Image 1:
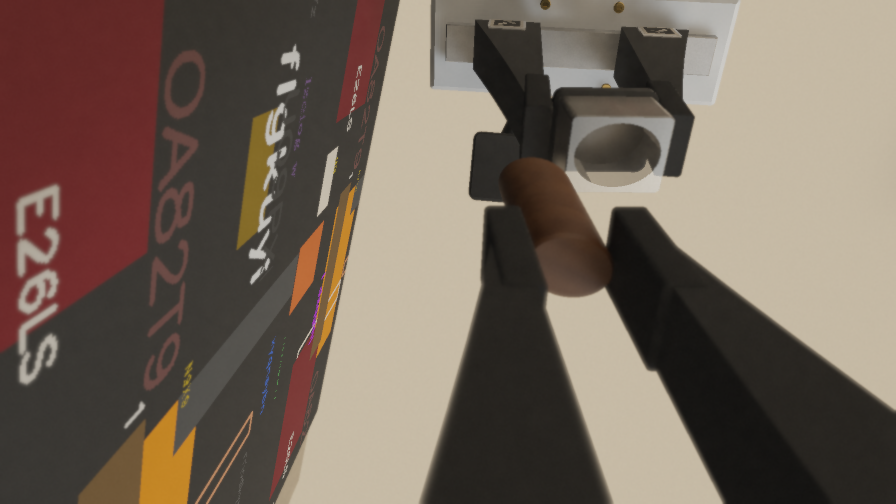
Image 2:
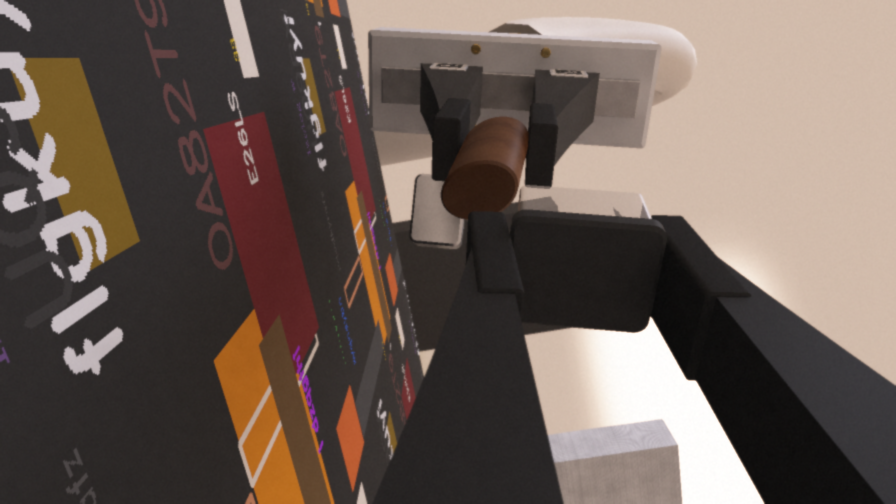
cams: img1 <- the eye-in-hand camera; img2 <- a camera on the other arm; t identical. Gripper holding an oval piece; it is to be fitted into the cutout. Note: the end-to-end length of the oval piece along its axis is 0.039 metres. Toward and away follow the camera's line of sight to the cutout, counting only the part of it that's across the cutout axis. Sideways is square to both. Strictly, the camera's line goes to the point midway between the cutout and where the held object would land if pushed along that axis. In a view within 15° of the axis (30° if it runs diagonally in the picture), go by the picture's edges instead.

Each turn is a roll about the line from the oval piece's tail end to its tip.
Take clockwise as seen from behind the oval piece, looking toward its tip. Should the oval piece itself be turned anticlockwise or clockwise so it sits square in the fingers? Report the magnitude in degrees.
anticlockwise, 30°
